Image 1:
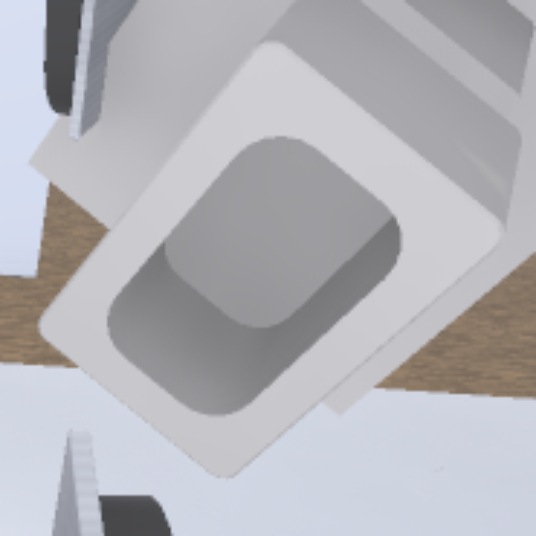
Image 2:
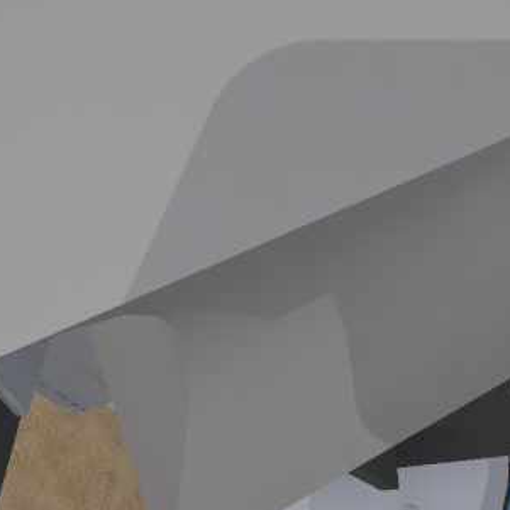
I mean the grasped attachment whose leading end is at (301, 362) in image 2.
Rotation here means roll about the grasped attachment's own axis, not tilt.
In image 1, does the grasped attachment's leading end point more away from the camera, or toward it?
Toward
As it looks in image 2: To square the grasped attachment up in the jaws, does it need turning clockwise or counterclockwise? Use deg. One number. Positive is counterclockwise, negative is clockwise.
-29
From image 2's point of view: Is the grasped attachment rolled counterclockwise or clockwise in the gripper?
Counterclockwise
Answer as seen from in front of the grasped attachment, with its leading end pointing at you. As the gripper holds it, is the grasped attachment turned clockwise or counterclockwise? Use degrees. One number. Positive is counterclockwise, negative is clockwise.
-29
